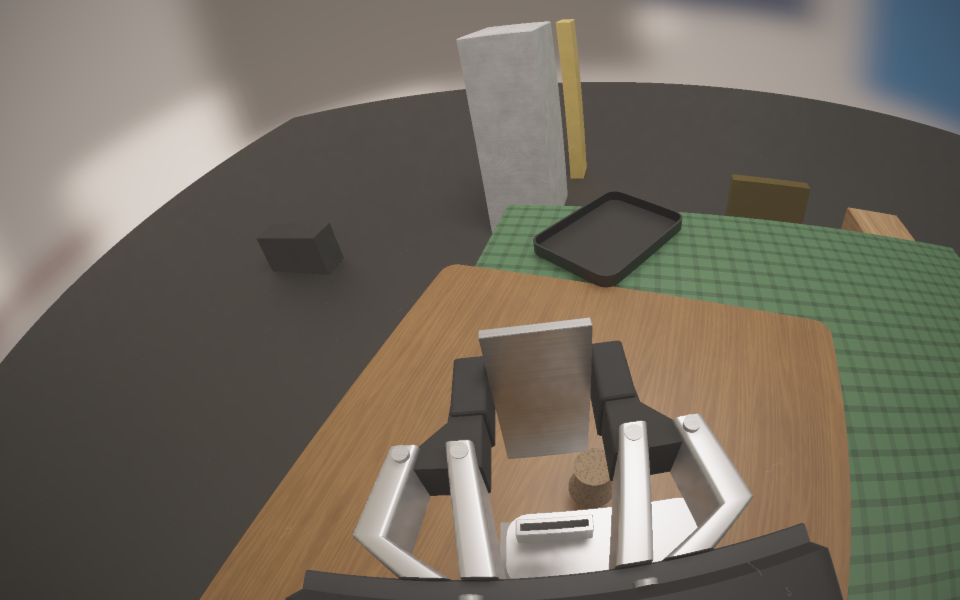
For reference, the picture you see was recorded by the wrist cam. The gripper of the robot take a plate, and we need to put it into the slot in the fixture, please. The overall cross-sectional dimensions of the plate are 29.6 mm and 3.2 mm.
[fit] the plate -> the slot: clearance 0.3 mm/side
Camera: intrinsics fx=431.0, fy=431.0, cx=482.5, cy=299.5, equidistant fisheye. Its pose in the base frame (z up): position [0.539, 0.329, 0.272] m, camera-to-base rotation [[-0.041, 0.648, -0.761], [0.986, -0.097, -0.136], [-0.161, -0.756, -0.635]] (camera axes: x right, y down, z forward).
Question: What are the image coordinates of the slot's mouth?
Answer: [554, 525]
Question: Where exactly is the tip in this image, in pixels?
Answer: [547, 452]
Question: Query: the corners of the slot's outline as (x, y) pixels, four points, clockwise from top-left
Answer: [519, 523], [588, 518], [589, 526], [519, 531]
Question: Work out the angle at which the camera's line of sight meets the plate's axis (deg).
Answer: 29.2
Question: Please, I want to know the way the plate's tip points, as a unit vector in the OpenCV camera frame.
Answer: [0.16, 0.76, 0.63]
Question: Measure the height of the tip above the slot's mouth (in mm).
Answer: 42.9
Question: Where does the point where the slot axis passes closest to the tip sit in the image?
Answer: [551, 486]
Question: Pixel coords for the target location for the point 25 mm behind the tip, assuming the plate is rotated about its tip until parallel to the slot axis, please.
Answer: [544, 415]
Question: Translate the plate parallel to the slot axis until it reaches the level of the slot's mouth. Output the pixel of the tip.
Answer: [551, 496]
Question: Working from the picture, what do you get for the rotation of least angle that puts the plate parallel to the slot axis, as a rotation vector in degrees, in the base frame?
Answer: [0, 0, 0]
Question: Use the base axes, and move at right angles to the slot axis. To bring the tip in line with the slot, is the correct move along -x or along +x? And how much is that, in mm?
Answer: 14.3 mm +x
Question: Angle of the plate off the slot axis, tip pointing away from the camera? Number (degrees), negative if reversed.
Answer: 0.0
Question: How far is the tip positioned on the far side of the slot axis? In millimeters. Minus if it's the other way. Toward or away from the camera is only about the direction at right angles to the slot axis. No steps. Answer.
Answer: +14.3
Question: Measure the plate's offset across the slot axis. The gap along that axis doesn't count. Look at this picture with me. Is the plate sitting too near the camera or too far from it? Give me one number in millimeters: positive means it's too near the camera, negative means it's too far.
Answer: -14.3 mm
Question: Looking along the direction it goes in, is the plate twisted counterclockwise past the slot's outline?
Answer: Yes.
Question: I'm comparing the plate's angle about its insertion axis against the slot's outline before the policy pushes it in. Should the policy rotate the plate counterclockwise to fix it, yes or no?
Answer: No.
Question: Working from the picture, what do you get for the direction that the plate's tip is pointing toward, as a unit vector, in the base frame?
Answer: [0.00, 0.00, -1.00]
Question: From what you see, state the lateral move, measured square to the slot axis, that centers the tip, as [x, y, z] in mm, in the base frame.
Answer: [14.3, 0.8, 0.0]
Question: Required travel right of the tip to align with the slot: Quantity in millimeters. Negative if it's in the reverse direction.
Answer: +0.4
